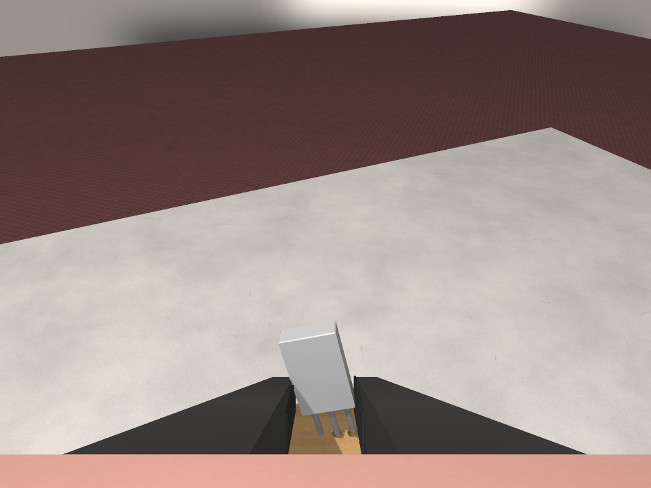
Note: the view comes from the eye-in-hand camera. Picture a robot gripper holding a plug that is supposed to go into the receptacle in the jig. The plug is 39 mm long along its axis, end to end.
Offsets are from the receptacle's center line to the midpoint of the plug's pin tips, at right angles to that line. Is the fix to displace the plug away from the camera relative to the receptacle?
Yes
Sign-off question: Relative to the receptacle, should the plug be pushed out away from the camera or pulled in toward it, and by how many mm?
Out away from the camera, 2.9 mm
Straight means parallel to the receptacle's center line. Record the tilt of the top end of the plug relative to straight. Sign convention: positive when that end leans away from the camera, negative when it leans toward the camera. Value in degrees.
8.3°
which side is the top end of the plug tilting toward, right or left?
left
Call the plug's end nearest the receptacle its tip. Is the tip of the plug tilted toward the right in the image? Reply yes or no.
yes
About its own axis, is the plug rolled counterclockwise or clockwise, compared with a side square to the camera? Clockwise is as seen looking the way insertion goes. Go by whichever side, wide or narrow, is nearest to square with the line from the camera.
clockwise
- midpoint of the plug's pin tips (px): (337,431)
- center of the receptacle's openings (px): (352,432)
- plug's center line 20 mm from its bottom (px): (322,383)
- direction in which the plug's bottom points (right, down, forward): [0.22, 0.88, 0.42]
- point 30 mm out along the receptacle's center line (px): (356,369)
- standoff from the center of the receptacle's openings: 3.9 mm
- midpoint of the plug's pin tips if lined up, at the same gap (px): (352,424)
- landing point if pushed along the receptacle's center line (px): (336,439)
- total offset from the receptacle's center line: 5.7 mm
